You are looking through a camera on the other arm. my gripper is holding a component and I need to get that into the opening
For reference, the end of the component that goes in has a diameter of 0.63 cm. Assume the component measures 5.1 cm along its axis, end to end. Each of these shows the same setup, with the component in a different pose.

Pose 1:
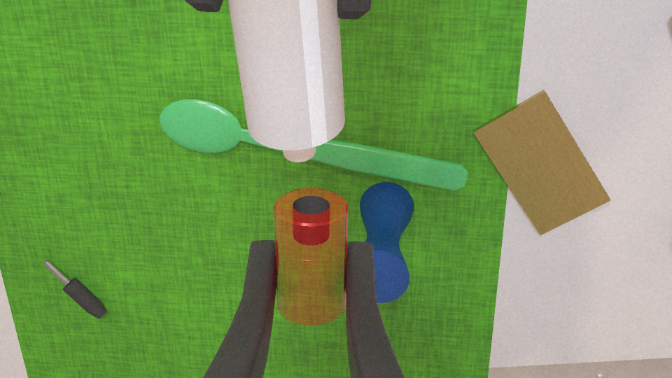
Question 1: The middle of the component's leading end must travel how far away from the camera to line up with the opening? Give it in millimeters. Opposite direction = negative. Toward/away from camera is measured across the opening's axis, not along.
-3.6
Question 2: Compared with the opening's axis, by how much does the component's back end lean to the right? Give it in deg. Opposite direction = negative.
-4.4
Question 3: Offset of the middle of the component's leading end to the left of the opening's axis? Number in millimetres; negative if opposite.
2.2
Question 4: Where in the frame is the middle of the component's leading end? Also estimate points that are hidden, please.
(299, 153)
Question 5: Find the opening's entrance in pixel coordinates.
(311, 204)
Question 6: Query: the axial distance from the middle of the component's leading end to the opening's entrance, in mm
9.5 mm

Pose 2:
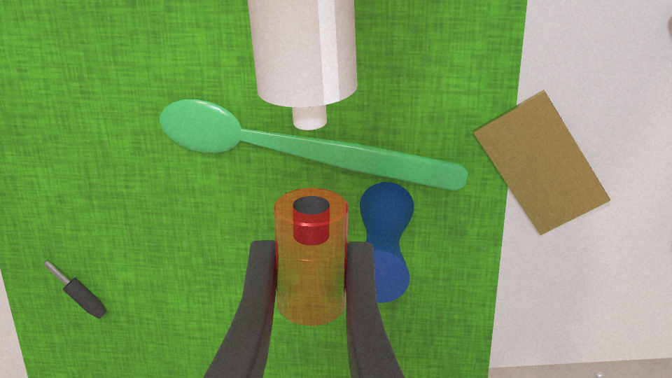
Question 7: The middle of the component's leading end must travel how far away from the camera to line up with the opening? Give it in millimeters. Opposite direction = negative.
-2.6
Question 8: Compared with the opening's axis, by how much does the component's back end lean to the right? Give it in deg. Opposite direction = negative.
-3.8
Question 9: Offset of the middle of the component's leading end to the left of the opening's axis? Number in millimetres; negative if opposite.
0.2
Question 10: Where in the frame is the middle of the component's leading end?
(310, 123)
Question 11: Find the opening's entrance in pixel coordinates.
(311, 204)
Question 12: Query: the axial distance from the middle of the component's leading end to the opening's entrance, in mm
16.2 mm

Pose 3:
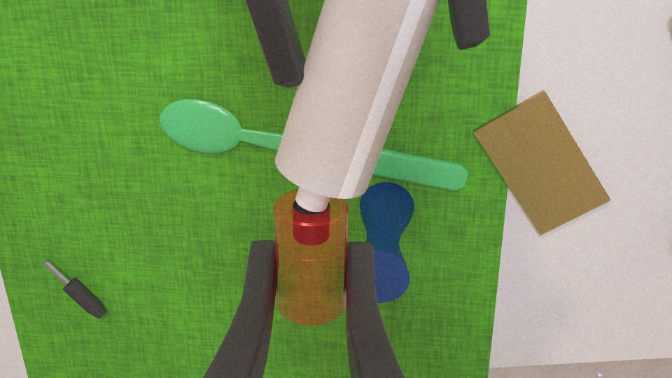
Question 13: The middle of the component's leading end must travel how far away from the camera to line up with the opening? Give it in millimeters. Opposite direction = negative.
1.2
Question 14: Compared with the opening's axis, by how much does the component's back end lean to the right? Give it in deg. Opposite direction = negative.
16.9
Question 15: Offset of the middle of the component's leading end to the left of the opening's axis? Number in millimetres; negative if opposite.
0.1
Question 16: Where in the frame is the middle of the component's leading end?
(310, 203)
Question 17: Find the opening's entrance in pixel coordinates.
(311, 204)
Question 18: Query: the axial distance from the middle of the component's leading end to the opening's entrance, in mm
1.0 mm
